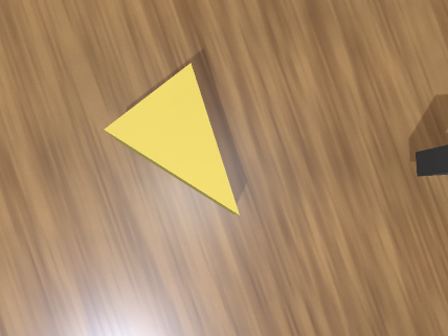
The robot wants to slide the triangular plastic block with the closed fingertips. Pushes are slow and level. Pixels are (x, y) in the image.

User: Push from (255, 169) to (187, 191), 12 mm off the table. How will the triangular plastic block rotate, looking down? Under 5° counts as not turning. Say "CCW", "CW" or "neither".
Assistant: CW

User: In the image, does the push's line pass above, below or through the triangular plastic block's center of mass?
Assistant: Below it

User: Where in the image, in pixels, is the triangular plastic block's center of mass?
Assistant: (179, 141)
